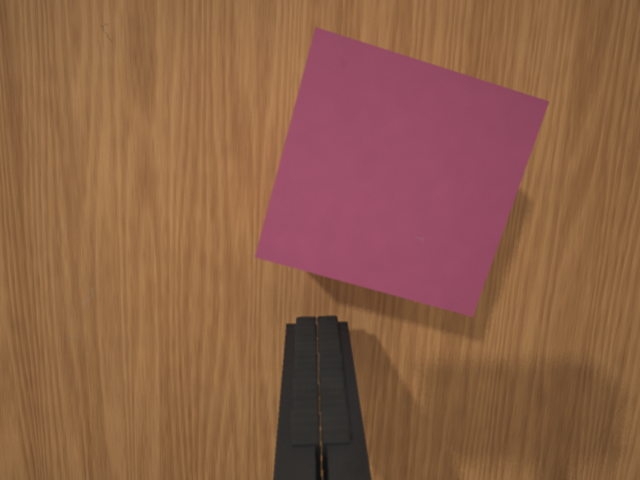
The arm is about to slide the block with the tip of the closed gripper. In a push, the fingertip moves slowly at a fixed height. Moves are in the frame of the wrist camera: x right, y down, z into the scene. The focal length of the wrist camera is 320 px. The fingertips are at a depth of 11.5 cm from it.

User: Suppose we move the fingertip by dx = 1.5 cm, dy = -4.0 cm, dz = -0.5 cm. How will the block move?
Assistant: It slides along with almost no turn.

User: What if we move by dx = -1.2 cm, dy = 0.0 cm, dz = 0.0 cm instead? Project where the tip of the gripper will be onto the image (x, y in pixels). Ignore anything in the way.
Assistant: (285, 343)

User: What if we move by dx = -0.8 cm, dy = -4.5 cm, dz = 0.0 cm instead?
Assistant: (295, 218)

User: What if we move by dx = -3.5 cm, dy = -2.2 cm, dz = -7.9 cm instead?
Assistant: (2, 378)

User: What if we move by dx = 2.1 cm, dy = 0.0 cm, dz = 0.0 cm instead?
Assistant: (375, 343)
